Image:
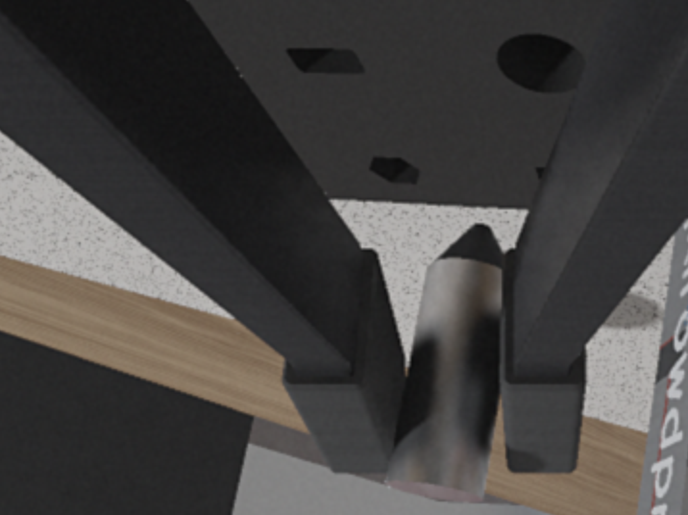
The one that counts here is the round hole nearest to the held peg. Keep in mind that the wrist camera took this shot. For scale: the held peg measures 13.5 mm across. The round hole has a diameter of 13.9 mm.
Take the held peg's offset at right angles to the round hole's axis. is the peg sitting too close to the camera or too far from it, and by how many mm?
too far from the camera, 1.2 mm

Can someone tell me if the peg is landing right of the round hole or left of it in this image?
It's landing left of it.

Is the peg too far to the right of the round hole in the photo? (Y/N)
N

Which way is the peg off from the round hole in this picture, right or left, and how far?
Left, 4.5 mm
